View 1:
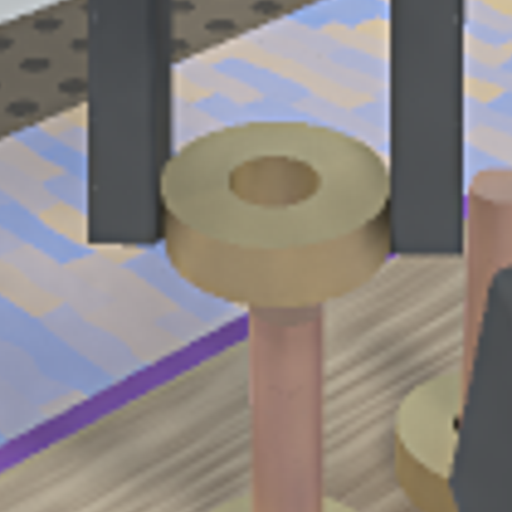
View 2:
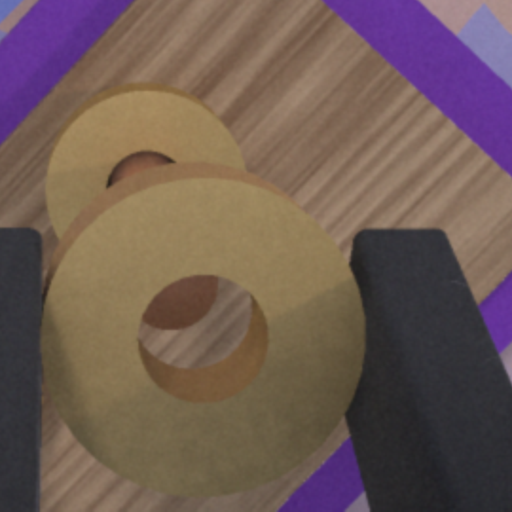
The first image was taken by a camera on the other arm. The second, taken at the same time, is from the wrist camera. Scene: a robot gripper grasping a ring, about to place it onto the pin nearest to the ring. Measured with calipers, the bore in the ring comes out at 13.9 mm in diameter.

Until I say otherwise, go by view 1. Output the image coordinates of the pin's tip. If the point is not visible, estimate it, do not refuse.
(286, 304)

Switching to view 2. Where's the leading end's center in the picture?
(191, 309)

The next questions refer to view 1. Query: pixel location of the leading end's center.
(276, 240)

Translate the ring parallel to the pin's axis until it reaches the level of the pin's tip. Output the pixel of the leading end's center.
(276, 307)

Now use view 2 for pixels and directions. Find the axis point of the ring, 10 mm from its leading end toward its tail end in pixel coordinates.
(202, 336)

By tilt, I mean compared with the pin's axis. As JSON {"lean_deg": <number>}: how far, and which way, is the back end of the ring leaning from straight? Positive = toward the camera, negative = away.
{"lean_deg": 2}

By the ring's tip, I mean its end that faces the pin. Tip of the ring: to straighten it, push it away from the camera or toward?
Toward

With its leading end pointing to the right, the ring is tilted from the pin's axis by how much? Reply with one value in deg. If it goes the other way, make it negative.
-2

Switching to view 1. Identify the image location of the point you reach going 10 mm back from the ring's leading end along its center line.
(274, 186)

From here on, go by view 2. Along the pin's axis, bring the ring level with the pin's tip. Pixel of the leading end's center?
(182, 276)

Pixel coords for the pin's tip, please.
(170, 284)

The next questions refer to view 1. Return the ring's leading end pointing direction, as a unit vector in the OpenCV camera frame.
[0.11, 0.88, 0.46]

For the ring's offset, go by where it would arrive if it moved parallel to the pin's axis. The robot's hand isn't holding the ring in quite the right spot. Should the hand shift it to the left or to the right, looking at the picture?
It should shift it to the right.

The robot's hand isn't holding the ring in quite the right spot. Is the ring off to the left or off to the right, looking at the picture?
It's off to the left.

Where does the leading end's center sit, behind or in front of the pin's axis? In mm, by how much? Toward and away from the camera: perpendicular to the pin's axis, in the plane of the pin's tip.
in front, 1 mm

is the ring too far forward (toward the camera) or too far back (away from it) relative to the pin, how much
too far forward, 1 mm
